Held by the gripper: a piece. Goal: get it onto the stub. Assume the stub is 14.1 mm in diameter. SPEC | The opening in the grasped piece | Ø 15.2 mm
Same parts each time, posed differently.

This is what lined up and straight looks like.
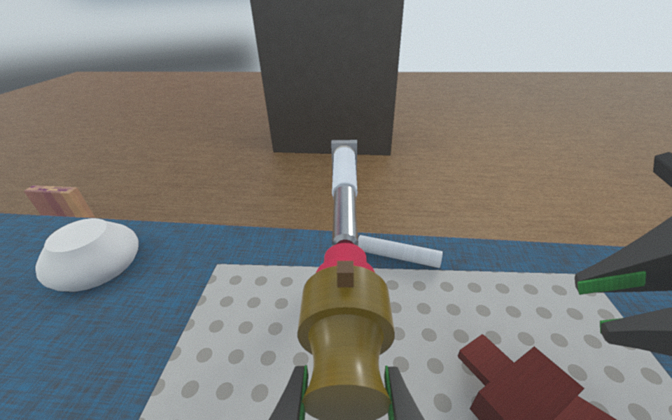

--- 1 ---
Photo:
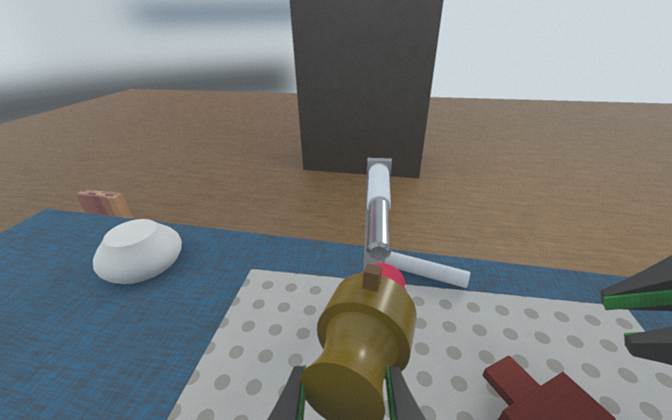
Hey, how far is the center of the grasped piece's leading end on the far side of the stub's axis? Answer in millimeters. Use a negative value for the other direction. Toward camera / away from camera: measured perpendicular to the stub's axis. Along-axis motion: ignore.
+1
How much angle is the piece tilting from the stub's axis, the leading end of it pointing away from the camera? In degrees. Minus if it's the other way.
+10
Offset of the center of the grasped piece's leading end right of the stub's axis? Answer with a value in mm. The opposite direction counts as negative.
+3
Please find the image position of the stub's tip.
[378, 253]
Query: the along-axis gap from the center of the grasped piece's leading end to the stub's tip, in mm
20 mm

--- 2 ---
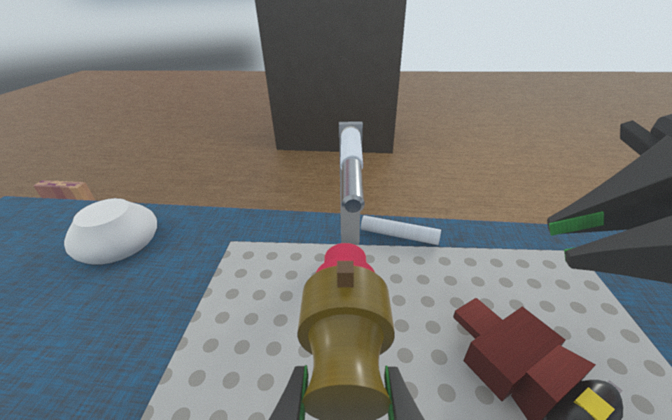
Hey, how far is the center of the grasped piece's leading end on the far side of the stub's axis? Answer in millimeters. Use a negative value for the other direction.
+3
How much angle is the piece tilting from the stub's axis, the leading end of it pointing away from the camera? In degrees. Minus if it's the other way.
0
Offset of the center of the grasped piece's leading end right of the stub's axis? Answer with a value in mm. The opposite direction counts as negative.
-5
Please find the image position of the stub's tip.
[353, 206]
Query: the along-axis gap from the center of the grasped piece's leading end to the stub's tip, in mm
41 mm

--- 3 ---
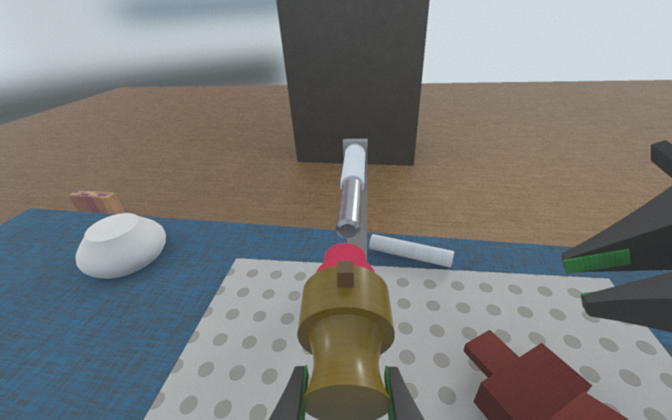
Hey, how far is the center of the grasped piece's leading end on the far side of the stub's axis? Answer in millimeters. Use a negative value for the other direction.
0
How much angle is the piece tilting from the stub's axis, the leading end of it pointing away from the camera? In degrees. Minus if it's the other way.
-2
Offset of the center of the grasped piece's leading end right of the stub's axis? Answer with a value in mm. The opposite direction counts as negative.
0
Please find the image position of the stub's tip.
[347, 231]
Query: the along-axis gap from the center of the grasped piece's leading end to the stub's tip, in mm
22 mm

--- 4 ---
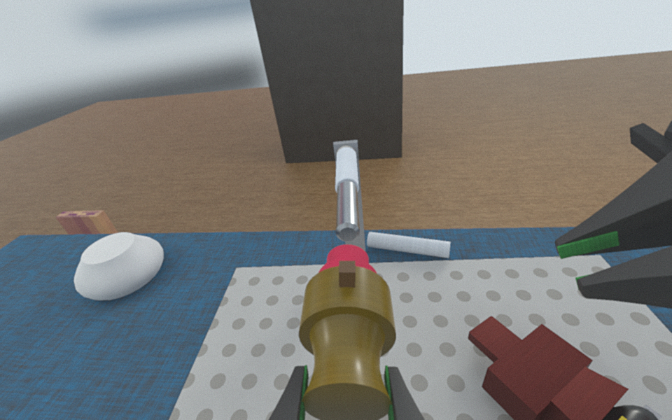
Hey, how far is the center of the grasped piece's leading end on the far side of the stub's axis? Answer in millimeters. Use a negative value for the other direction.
-3
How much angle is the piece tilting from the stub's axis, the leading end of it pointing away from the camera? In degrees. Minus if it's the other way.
0
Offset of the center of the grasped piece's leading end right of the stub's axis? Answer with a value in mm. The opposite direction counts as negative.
0
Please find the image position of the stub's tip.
[347, 234]
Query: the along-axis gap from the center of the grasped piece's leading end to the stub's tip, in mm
24 mm

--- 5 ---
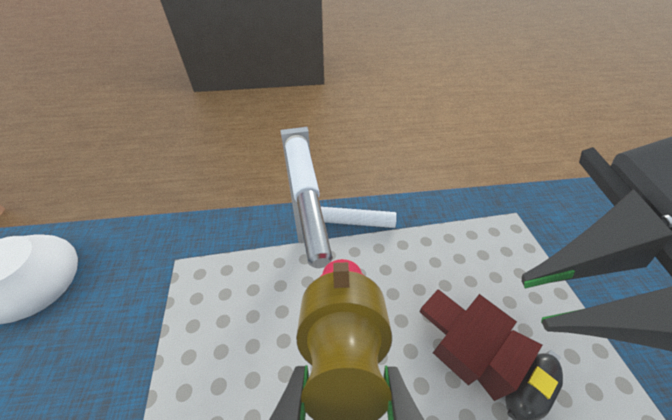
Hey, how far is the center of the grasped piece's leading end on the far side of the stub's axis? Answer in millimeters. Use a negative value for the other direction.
-1
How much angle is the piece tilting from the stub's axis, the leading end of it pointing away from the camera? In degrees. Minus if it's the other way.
+27
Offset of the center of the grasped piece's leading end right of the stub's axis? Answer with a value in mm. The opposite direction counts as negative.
+9
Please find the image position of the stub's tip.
[321, 263]
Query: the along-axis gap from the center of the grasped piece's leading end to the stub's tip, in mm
11 mm
